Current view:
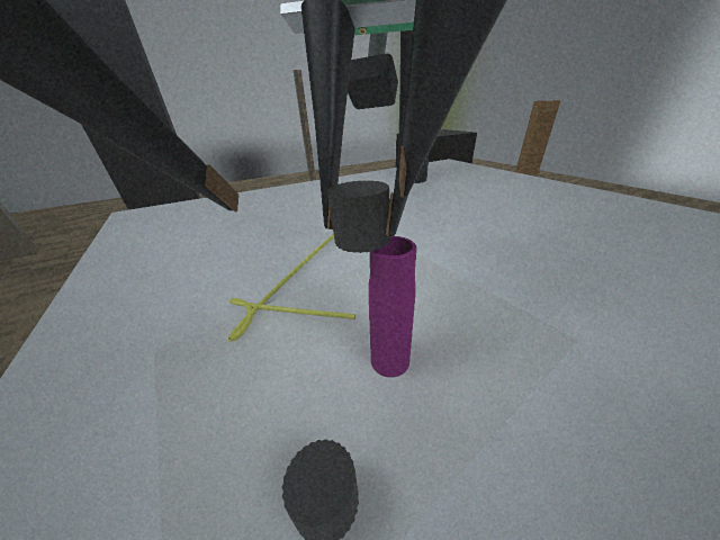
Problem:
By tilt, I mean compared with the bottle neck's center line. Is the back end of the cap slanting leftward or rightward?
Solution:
It slants leftward.
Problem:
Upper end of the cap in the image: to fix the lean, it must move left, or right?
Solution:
right
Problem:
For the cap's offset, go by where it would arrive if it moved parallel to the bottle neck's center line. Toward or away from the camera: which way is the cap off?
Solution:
Away from the camera
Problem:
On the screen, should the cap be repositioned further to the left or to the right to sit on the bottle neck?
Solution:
It should be repositioned further to the right.
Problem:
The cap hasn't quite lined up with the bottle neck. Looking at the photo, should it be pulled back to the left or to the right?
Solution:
It should be pulled back to the right.
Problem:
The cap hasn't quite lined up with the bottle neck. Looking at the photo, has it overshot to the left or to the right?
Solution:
It has overshot to the left.
